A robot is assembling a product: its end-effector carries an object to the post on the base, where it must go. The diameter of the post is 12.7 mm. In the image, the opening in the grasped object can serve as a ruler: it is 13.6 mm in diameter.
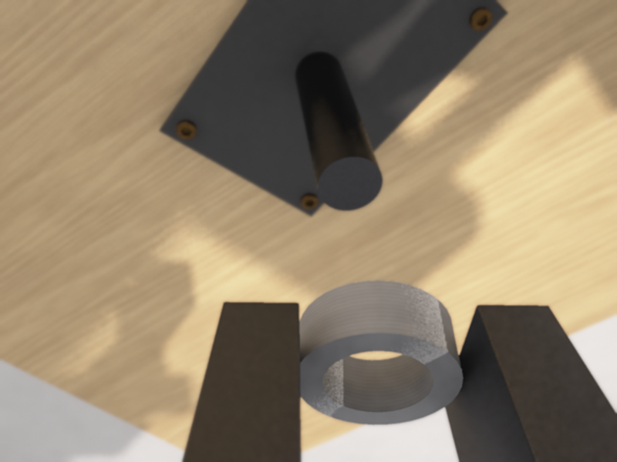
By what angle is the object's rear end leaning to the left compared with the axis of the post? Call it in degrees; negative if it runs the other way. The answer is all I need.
8.8
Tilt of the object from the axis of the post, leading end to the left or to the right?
Right
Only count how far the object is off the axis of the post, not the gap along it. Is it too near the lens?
Yes
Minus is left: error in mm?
-2.3 mm
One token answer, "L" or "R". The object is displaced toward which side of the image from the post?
L
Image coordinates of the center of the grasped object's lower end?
(374, 330)
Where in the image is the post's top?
(350, 185)
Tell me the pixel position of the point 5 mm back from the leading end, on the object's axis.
(376, 362)
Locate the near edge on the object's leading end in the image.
(360, 280)
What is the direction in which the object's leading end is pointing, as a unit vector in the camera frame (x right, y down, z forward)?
[0.04, -0.67, 0.74]
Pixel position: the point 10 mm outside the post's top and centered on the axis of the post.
(359, 217)
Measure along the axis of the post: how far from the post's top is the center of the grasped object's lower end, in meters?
0.0370 m
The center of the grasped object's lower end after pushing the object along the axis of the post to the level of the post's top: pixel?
(335, 176)
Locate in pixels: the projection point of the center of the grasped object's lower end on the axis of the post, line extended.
(394, 339)
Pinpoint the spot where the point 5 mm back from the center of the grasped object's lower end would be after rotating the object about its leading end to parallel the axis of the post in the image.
(382, 361)
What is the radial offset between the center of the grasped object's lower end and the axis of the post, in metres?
0.0037
